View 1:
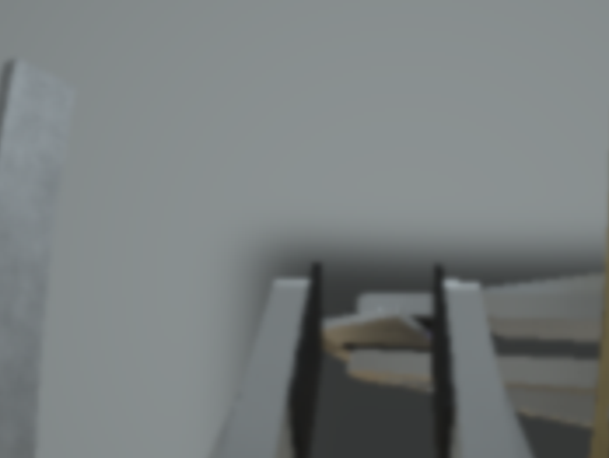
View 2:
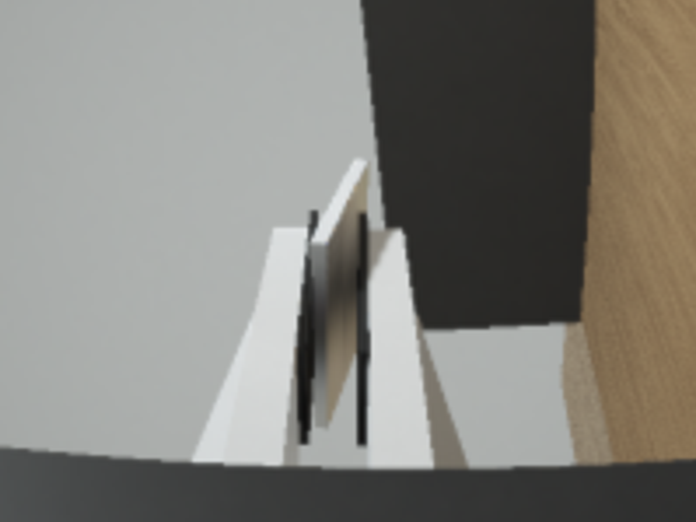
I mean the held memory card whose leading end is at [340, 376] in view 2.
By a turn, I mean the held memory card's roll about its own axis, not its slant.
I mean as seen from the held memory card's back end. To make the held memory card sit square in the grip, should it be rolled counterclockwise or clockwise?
Counterclockwise
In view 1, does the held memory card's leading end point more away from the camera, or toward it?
Toward
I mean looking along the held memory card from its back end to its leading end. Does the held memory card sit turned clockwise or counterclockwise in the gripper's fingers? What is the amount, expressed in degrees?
12.9° clockwise
